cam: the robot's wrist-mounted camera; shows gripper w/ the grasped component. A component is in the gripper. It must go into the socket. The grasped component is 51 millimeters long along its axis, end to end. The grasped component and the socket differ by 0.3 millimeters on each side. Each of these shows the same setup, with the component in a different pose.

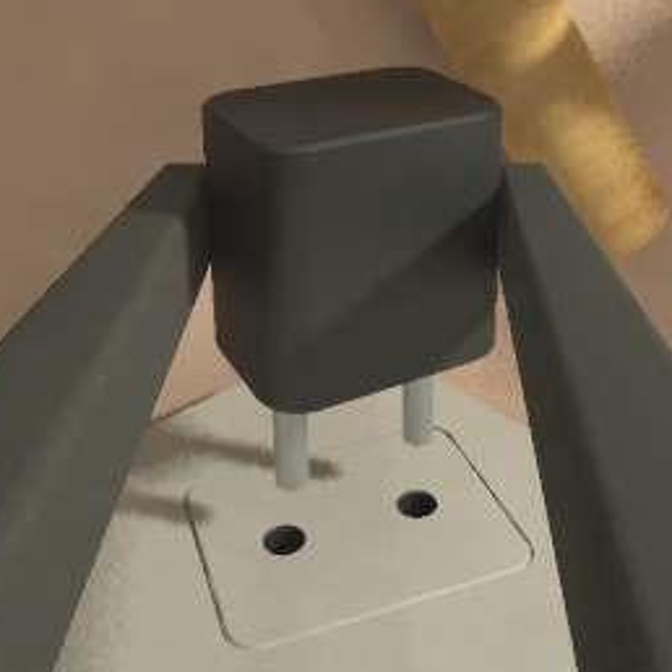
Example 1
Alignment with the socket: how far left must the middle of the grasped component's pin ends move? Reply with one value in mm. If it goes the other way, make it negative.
0.8

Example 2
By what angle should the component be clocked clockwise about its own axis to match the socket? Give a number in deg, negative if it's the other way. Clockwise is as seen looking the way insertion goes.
8
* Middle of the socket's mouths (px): [352, 521]

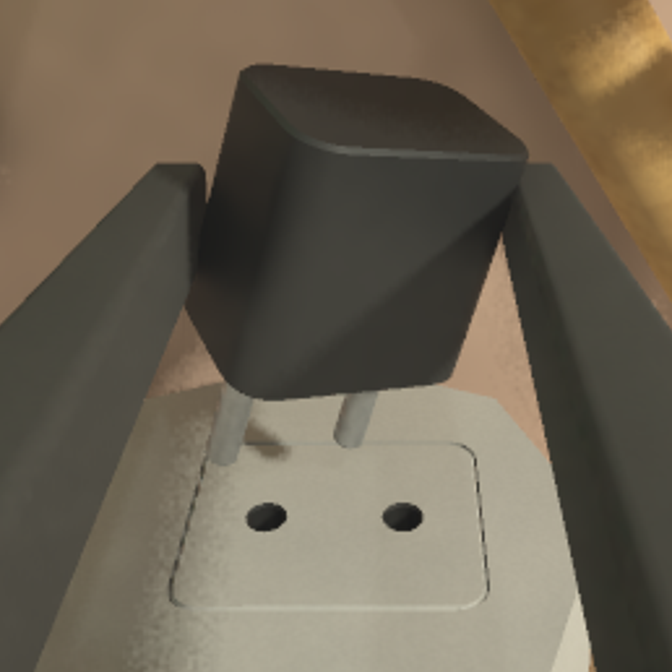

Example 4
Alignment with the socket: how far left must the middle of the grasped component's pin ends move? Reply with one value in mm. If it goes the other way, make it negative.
-6.3

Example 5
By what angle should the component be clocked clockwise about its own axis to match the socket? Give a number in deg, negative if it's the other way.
29
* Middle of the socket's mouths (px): [334, 516]

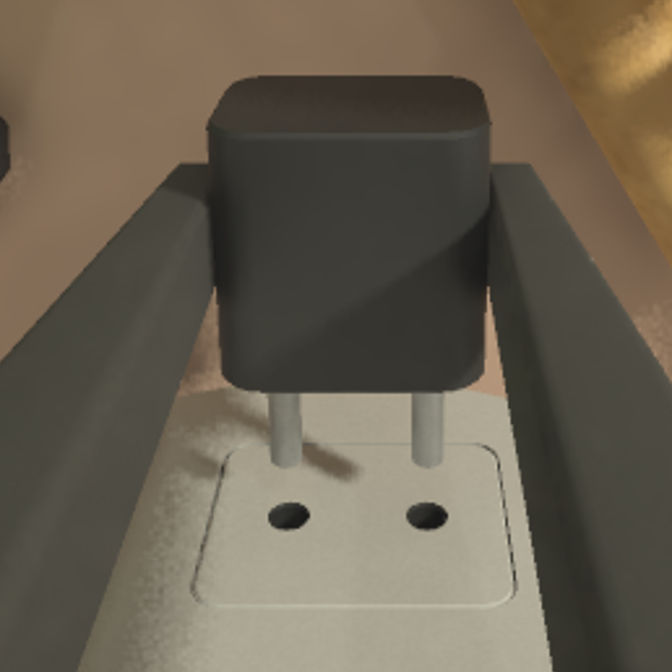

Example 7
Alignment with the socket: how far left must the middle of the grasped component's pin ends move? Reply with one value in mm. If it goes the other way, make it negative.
0.0

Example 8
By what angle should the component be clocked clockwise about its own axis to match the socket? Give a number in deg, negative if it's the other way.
0
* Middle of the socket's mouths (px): [357, 516]

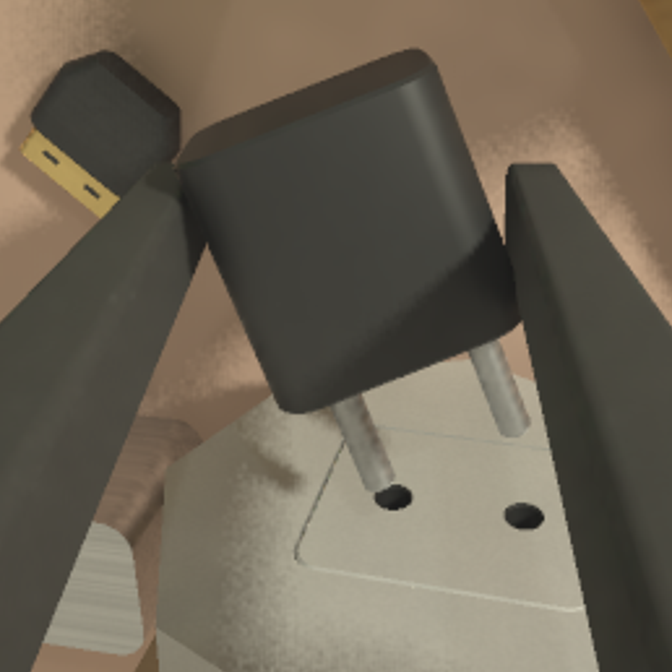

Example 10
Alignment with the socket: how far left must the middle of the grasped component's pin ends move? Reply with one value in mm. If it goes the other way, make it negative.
-1.3

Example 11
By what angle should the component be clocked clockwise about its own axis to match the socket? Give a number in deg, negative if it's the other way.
19
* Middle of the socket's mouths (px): [457, 506]

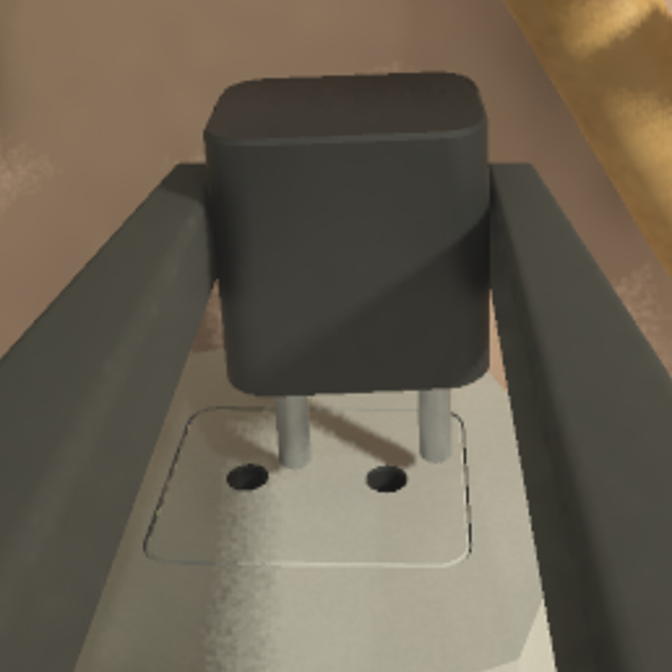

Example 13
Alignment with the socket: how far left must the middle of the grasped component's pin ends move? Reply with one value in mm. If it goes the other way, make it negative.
6.7

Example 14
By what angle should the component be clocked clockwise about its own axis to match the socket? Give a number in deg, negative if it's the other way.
3
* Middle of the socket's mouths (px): [317, 478]

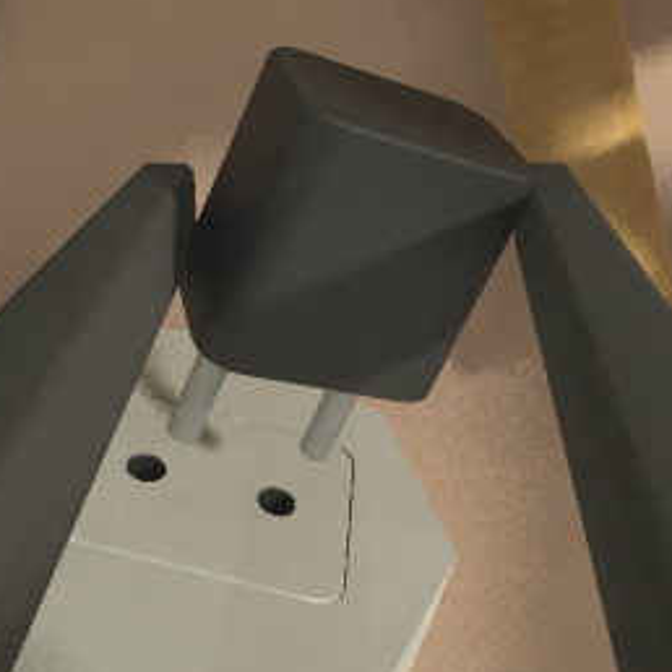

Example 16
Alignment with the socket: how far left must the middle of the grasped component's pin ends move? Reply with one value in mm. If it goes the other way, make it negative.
3.2

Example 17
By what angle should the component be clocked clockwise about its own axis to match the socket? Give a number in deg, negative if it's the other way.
20
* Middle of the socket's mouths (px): [211, 484]

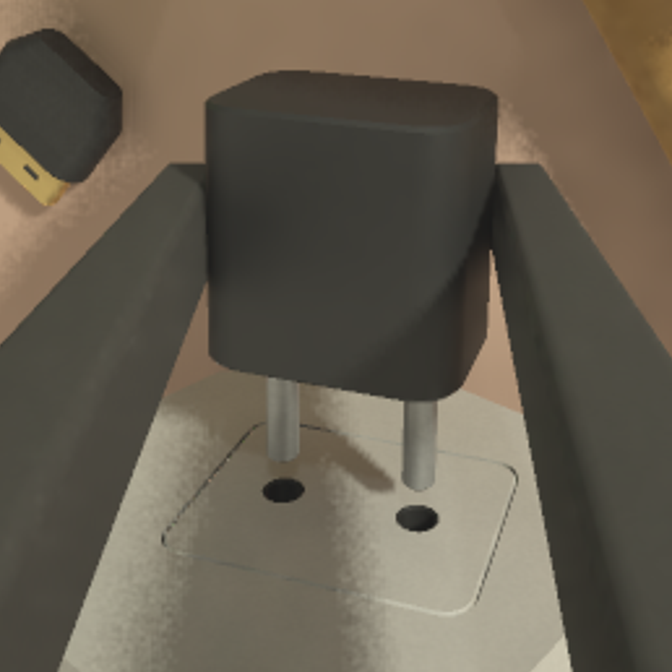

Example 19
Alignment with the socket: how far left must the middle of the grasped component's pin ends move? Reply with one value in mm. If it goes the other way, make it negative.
0.0

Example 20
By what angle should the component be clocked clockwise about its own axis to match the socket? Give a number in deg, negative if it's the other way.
0
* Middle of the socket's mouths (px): [349, 503]

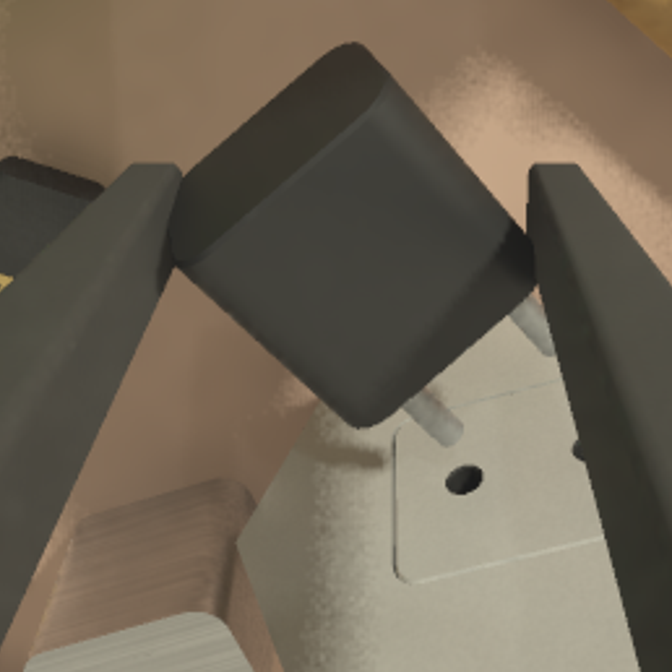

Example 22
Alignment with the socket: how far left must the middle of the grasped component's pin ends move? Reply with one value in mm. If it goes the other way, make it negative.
0.2

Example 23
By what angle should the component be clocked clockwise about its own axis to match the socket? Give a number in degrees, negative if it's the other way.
15
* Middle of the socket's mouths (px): [527, 463]
